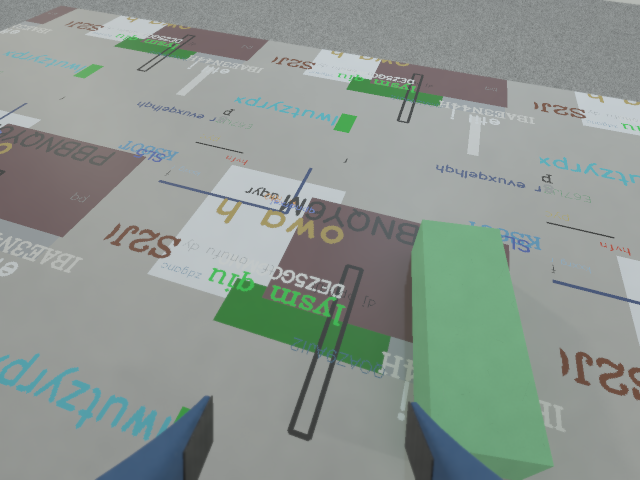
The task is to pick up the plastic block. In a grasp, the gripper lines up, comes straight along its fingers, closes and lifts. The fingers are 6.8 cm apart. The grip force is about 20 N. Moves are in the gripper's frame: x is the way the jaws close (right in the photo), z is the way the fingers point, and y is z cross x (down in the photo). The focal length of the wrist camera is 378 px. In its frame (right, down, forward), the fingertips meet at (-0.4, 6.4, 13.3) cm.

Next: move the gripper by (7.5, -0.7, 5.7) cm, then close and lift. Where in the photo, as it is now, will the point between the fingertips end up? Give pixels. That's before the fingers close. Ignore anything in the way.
(461, 341)

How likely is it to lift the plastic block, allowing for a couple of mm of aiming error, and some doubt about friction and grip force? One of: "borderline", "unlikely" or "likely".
likely
